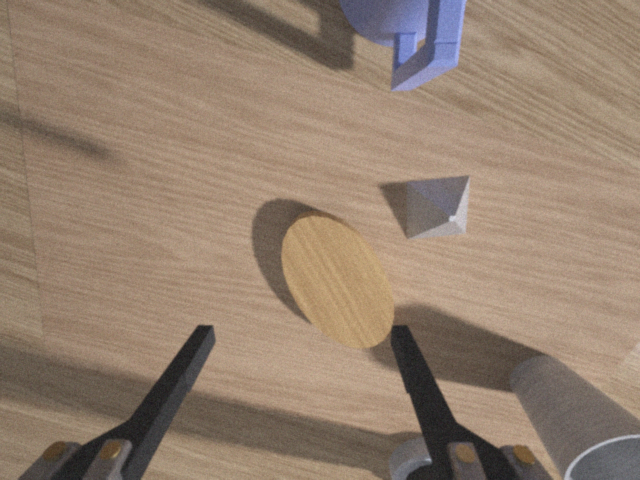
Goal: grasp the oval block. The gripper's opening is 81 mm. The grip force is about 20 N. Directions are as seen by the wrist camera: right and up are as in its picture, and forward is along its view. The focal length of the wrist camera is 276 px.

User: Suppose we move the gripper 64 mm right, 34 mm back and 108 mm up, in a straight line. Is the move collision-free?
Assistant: Yes

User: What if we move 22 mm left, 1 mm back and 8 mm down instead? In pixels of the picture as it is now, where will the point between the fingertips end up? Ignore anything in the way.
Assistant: (252, 352)

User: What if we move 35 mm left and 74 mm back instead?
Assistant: (96, 465)

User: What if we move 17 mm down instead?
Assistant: (301, 371)

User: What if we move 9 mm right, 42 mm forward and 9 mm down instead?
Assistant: (320, 324)

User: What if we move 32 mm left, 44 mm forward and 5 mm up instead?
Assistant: (255, 301)

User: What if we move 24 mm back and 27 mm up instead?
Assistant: (298, 282)

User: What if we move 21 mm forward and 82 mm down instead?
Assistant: (304, 472)
